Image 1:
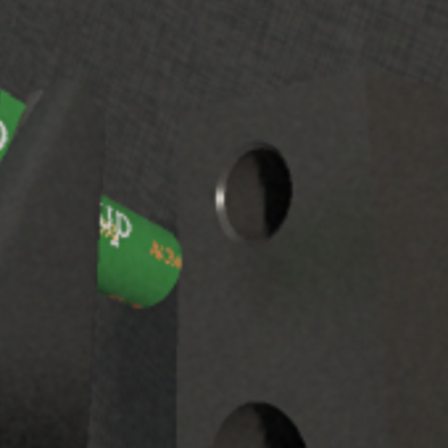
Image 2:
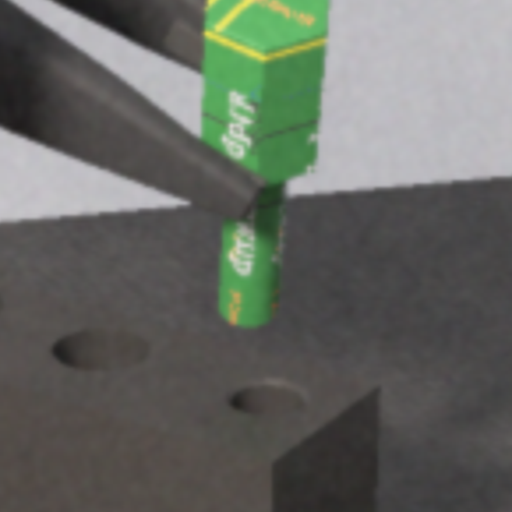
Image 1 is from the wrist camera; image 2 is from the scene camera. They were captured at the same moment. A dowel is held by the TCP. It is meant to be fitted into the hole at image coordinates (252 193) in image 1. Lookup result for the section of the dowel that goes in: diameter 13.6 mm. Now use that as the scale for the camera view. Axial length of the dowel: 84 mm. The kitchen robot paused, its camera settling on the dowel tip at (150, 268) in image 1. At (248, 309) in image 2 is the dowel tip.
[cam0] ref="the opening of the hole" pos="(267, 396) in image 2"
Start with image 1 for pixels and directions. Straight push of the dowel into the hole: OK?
No. Tilt the dowel's tail end 13.8° toward the bottom of the picture and 12.4° away from the viewer, pivoting on its tip. Move the dowel 14.0 mm toward the top of the picture and 9.3 mm toward the viewer. Then guide it straight in.
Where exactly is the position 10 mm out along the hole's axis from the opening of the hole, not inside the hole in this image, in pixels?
(214, 188)
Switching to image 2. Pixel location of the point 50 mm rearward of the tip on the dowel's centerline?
(259, 135)
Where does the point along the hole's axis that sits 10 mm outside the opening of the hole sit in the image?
(267, 356)
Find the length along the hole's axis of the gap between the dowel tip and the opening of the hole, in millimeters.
14.1 mm
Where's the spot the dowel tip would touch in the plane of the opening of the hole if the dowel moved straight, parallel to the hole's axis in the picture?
(247, 365)
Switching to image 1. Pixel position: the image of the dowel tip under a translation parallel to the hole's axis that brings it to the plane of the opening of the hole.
(208, 270)
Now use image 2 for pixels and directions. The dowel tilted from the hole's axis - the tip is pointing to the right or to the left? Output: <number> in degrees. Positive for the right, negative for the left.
-2.5
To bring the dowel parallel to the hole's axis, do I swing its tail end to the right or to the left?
Left
